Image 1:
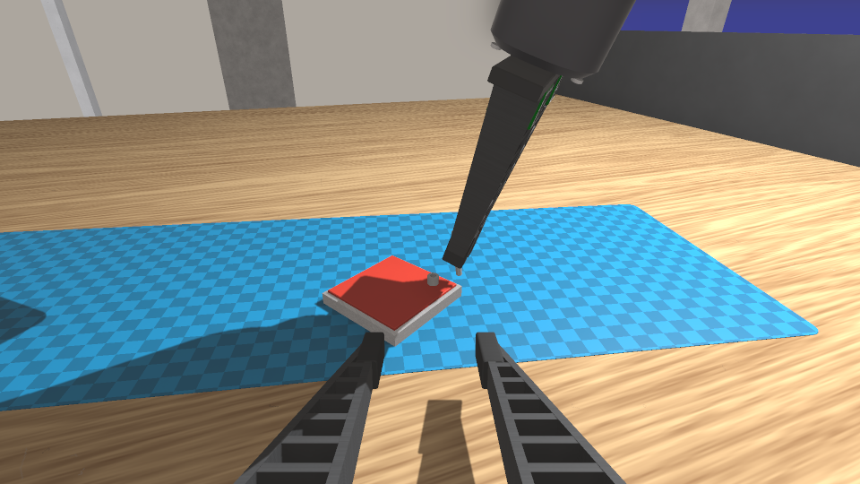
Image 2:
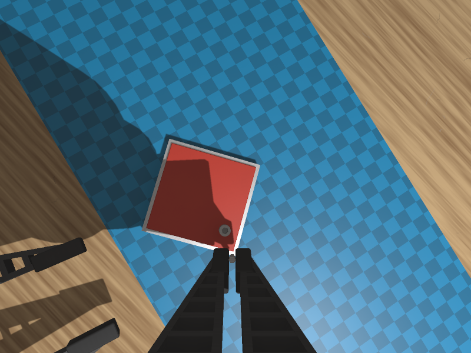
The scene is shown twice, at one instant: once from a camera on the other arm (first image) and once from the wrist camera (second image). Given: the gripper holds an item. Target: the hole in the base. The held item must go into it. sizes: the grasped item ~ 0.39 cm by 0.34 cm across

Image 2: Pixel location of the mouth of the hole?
(224, 230)
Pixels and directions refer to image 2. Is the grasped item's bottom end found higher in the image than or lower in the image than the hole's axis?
Lower
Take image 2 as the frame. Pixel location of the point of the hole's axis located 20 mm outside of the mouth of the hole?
(227, 233)
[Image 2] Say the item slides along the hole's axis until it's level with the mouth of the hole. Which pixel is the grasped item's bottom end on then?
(231, 256)
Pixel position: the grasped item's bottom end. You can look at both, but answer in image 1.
(459, 274)
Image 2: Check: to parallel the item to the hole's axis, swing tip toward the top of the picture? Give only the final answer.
Yes
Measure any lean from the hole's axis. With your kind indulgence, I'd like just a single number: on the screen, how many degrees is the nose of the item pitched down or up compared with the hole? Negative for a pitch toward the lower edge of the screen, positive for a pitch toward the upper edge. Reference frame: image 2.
-6°
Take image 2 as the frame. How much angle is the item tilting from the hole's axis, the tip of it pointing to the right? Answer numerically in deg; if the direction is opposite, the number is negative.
5
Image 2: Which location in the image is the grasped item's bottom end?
(232, 256)
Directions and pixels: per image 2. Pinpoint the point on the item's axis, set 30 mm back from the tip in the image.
(232, 259)
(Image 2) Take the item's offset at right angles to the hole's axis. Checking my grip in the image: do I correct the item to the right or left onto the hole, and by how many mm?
Left, 4.5 mm
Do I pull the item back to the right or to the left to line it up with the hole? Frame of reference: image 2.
left
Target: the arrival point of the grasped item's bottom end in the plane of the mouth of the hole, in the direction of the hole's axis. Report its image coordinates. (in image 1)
(459, 277)
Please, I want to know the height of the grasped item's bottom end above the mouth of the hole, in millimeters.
2.5 mm
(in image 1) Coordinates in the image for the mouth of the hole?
(433, 275)
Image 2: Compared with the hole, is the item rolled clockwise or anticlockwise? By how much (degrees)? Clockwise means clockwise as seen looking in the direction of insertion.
Unclear from this view: somewhere between 6 degrees clockwise and 33 degrees anticlockwise. I'd look again from closer, or from another side.
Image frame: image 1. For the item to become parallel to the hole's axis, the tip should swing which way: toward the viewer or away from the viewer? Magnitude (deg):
Unclear from this view: somewhere between 19 degrees toward and 19 degrees away. A closer look or another angle would help.
